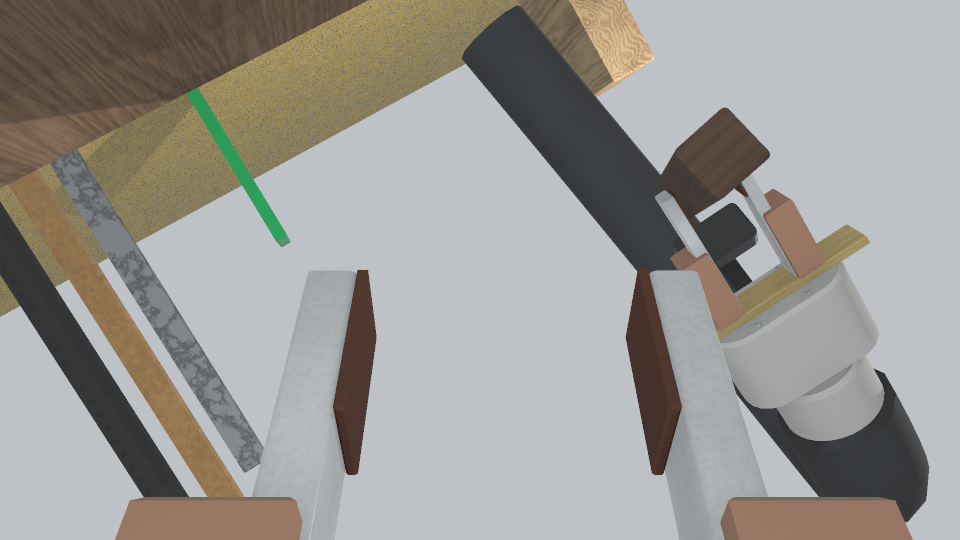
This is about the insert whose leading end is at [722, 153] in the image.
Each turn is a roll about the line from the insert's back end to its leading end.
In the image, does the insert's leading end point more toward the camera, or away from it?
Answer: Toward
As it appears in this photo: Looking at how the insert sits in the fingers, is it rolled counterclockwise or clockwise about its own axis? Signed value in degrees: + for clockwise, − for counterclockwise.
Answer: -7
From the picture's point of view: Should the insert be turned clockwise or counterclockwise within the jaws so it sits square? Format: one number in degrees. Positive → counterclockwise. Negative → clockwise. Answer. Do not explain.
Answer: -7
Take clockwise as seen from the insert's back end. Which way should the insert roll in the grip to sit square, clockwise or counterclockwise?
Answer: Counterclockwise
